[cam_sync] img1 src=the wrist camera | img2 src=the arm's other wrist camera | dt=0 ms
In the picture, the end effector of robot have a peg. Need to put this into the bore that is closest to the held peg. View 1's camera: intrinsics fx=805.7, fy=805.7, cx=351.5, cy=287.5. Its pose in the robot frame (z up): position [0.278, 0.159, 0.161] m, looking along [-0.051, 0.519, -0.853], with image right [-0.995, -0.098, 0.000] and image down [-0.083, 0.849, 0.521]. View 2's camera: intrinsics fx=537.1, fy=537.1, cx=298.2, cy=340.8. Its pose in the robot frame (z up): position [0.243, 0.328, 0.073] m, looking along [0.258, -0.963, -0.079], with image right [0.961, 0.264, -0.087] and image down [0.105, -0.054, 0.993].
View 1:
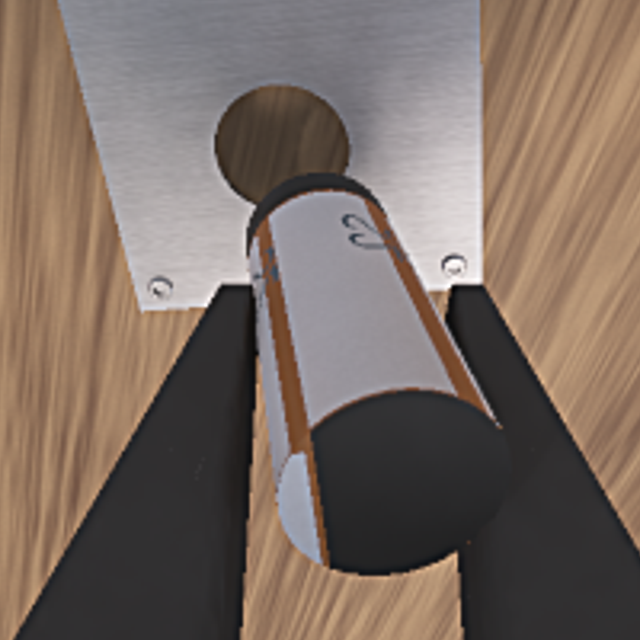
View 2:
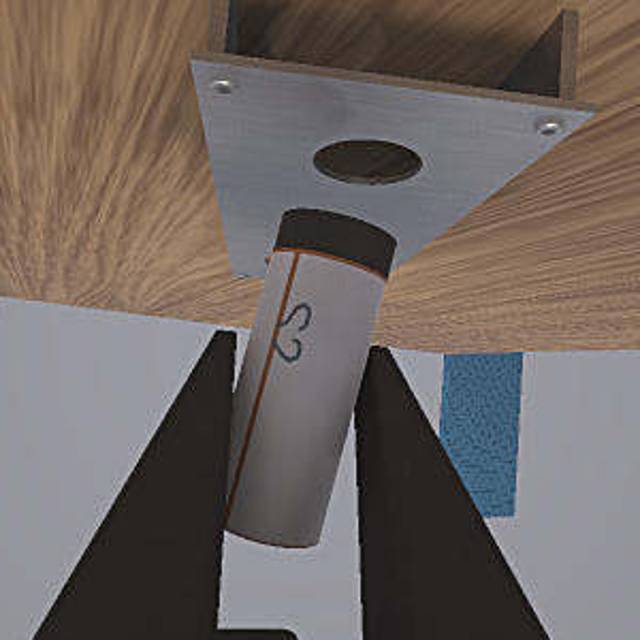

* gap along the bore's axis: 19.0 mm
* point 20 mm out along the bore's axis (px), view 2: (360, 249)
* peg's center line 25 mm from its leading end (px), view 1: (341, 312)

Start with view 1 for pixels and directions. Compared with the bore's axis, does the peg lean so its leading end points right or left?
left

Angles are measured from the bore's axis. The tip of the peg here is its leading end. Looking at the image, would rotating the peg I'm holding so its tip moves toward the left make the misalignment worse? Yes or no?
Yes
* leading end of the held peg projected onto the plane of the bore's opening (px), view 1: (321, 193)
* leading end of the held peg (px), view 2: (339, 231)
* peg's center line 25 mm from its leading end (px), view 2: (308, 346)

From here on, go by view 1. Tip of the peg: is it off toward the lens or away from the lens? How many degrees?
Away from the lens, 5°

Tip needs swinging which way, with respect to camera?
Toward the camera.
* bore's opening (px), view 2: (366, 164)

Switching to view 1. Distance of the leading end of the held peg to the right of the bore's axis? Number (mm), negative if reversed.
8.4

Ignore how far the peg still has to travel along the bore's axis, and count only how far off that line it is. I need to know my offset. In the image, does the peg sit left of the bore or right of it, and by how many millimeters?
Right of it, 8.4 mm
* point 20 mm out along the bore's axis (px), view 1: (273, 197)
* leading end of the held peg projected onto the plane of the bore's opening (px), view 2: (346, 143)

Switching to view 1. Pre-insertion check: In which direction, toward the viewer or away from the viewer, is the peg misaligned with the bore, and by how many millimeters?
Away from the viewer, 7.4 mm

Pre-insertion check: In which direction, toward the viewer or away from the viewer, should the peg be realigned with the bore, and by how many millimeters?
Toward the viewer, 7.4 mm
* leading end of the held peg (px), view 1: (318, 240)
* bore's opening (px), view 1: (282, 151)

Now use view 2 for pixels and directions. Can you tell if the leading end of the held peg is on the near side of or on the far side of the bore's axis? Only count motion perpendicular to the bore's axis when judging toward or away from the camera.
near side

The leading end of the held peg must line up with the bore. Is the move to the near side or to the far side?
far side

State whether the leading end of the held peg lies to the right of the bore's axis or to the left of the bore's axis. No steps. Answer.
left
